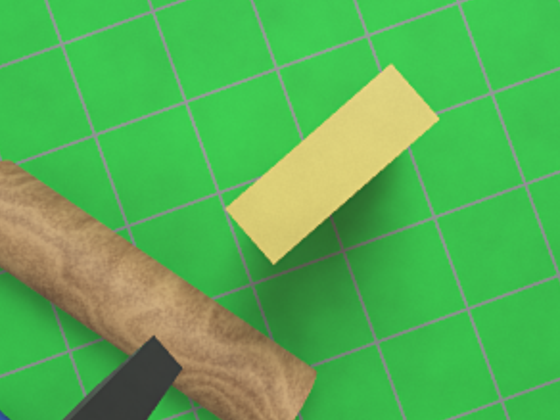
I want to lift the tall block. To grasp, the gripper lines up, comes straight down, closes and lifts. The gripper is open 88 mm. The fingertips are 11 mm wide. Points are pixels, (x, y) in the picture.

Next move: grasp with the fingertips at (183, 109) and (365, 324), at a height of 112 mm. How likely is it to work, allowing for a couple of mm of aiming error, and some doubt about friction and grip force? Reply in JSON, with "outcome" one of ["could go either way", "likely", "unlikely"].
{"outcome": "could go either way"}
